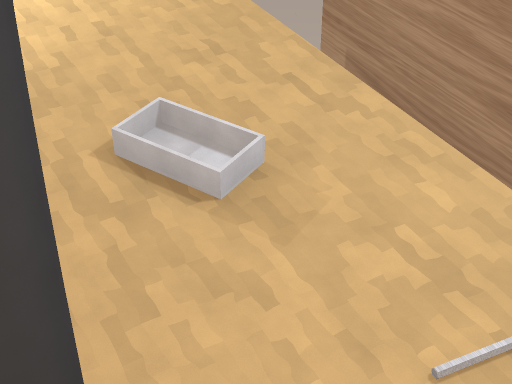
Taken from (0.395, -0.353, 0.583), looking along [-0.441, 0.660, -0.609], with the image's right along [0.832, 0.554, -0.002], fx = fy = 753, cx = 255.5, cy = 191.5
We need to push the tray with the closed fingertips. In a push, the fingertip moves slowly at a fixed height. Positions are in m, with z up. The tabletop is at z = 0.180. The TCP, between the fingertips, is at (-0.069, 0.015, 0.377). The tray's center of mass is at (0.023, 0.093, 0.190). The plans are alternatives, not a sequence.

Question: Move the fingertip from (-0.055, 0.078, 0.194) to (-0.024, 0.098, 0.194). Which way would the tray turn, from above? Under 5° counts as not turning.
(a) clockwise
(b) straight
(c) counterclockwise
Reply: a

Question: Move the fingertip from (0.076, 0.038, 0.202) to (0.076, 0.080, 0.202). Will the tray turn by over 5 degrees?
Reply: Yes

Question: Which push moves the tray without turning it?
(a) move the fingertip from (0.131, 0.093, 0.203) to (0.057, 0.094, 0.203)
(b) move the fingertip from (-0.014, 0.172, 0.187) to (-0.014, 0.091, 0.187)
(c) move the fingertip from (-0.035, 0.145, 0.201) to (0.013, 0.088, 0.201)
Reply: (a)

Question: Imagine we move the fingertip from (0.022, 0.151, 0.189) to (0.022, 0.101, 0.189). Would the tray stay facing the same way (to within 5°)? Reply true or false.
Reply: true

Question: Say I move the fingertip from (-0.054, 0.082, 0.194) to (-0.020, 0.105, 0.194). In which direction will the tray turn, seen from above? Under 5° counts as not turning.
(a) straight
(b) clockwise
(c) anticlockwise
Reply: b

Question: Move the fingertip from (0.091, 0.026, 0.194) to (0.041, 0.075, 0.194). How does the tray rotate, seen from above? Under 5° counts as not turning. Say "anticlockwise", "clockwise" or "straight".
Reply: anticlockwise

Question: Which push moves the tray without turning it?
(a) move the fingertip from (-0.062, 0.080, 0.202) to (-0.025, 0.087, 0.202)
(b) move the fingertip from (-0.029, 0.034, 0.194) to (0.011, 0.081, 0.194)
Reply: (a)

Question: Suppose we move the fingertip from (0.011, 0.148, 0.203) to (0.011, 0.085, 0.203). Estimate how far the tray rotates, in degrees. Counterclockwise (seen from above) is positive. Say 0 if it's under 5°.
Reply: 24

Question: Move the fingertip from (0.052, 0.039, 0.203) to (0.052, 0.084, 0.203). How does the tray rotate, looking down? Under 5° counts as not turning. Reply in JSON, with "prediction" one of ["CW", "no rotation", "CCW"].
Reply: {"prediction": "CCW"}

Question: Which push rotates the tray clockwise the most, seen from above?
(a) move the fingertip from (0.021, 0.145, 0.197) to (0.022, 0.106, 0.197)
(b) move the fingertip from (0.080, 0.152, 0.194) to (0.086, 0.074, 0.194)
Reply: (b)
